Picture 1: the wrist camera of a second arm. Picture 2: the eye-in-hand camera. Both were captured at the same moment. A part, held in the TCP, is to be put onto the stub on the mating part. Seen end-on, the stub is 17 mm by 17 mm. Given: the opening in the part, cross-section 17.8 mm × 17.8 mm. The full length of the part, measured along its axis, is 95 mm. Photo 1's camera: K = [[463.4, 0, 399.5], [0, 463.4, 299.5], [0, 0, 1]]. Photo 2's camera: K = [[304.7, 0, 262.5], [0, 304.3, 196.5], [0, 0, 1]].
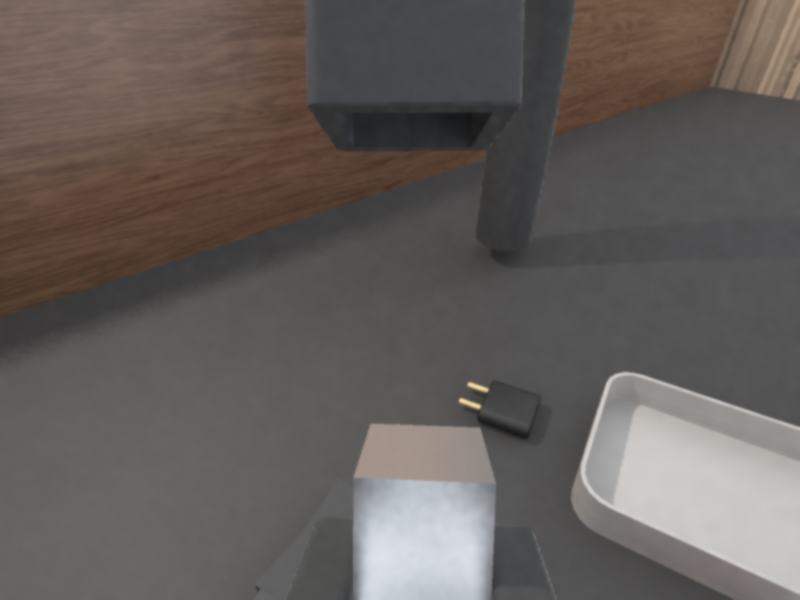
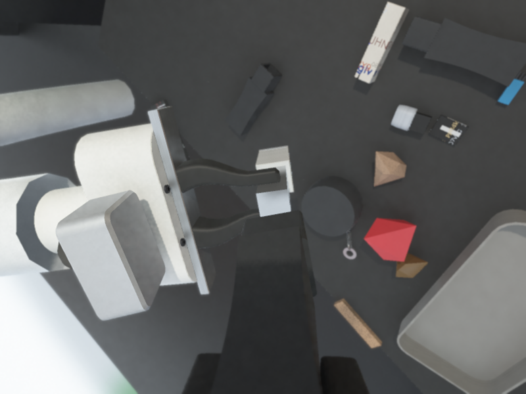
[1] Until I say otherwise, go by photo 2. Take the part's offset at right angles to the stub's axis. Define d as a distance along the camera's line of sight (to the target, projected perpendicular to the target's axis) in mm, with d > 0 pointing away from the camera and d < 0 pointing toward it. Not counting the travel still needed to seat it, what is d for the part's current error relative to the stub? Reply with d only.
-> -2.7
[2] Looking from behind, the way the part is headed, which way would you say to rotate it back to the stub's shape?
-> Clockwise.
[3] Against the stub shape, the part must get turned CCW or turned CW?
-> CW
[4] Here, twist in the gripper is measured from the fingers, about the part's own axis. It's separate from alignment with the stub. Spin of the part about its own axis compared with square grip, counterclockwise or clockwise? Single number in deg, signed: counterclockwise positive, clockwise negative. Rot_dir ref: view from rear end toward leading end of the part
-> 11.4
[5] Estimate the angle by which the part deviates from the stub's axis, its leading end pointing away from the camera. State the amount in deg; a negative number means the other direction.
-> 0.9
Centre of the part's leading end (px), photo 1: [413, 132]
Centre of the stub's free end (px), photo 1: [424, 449]
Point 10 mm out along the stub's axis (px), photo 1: [426, 378]
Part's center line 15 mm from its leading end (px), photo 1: [413, 11]
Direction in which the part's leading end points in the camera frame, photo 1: [0.00, 0.99, 0.11]
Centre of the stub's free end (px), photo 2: [274, 205]
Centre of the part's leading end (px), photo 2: [277, 240]
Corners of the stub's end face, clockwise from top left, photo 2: [256, 193], [287, 189], [291, 217], [261, 221]
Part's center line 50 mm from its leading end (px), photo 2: [278, 333]
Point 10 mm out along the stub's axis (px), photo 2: [273, 213]
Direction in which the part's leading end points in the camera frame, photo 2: [0.04, -0.35, 0.94]
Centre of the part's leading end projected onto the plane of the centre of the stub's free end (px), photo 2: [277, 201]
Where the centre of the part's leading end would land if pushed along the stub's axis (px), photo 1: [408, 441]
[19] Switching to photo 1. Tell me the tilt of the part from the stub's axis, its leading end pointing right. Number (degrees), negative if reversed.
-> 0.8
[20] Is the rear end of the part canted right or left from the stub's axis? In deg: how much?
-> Left, 0.8 deg
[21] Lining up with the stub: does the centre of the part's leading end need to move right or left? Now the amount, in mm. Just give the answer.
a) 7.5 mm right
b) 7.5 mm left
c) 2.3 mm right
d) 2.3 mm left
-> c
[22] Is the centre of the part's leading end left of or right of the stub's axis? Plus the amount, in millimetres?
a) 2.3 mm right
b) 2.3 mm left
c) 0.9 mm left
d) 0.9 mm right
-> b
